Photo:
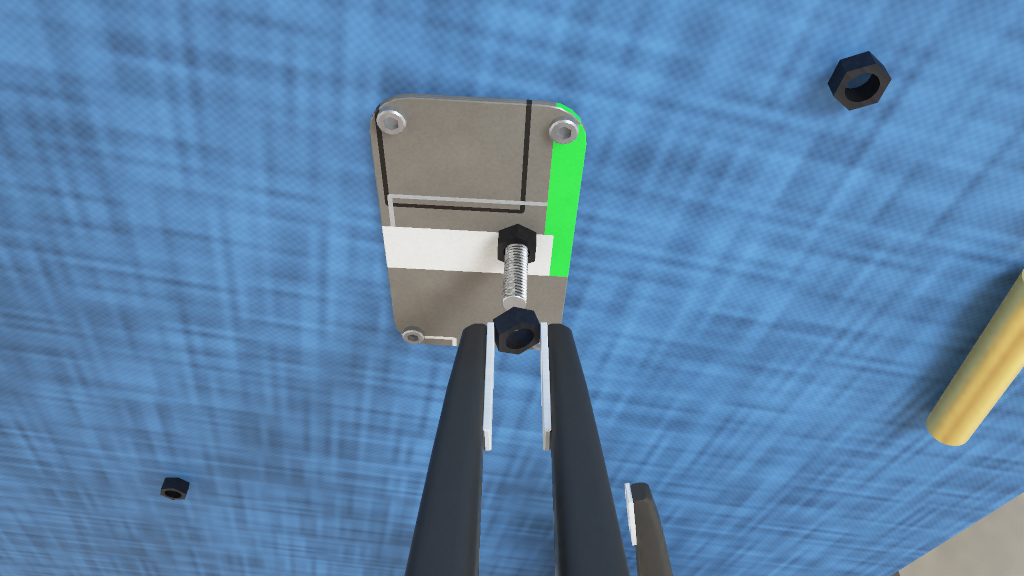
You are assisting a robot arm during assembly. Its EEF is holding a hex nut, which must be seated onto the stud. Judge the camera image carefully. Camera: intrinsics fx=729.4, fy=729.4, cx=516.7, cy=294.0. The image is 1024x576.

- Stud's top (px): (514, 304)
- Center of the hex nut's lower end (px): (512, 322)
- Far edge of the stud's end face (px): (513, 312)
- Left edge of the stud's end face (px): (501, 303)
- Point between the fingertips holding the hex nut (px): (517, 332)
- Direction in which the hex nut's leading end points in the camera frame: [-0.31, -0.70, 0.65]
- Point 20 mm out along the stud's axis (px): (510, 373)
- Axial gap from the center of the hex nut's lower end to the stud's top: 8.0 mm
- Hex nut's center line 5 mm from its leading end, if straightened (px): (511, 339)
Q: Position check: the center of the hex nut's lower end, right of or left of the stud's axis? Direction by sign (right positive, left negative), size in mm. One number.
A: -0.1
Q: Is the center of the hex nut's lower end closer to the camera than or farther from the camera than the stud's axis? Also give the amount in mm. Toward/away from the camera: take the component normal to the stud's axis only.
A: Closer, 3.0 mm
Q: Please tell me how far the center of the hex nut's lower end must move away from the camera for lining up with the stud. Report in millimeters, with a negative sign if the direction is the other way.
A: 3.0
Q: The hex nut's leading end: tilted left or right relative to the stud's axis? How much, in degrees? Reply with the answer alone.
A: Left, 20°
